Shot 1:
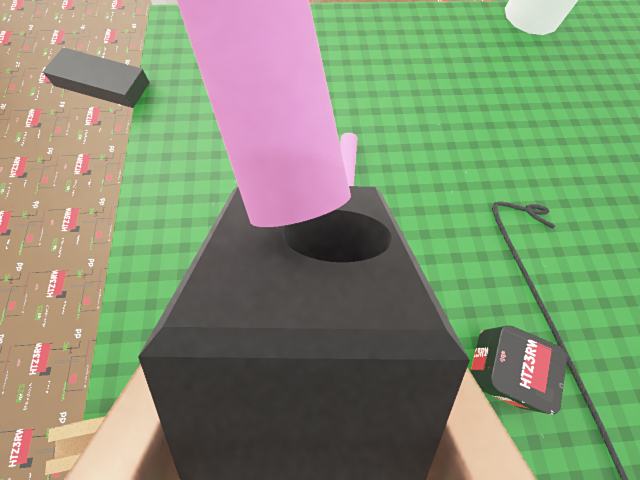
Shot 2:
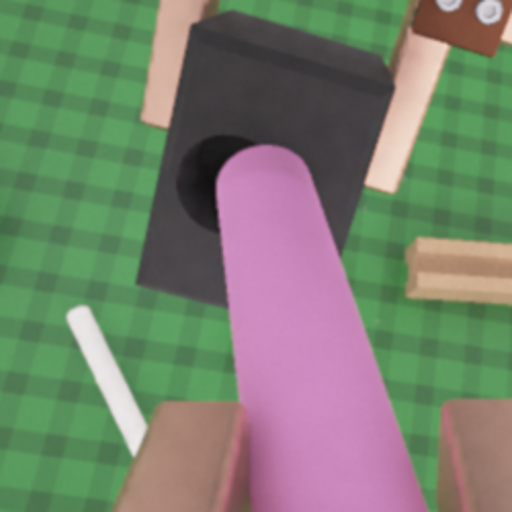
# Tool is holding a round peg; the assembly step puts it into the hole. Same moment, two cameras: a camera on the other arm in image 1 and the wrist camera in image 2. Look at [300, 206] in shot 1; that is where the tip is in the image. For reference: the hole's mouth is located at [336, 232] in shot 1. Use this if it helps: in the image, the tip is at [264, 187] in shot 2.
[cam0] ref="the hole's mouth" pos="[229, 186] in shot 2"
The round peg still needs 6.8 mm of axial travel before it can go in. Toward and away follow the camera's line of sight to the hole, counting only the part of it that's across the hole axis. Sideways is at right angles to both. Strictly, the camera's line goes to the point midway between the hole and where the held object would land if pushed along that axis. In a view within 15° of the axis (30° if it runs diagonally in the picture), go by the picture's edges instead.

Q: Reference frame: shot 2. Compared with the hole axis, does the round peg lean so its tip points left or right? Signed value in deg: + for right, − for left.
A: -16

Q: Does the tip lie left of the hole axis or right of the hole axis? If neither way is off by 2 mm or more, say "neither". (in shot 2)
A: right

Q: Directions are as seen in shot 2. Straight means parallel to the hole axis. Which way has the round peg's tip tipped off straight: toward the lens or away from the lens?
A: Toward the lens, by 7°.

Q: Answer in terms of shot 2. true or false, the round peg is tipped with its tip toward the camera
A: true

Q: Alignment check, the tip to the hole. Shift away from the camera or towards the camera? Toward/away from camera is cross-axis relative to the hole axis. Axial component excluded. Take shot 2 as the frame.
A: away

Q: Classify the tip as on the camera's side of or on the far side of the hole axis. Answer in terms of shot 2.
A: camera's side
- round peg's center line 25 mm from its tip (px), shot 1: [254, 38]
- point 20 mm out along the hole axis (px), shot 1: [343, 119]
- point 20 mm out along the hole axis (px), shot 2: [209, 223]
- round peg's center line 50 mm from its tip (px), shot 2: [312, 397]
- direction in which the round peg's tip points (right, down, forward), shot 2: [-0.22, -0.53, 0.82]
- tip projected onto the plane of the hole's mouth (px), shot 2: [268, 176]
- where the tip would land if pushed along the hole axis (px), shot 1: [299, 242]

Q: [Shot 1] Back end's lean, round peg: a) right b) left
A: b
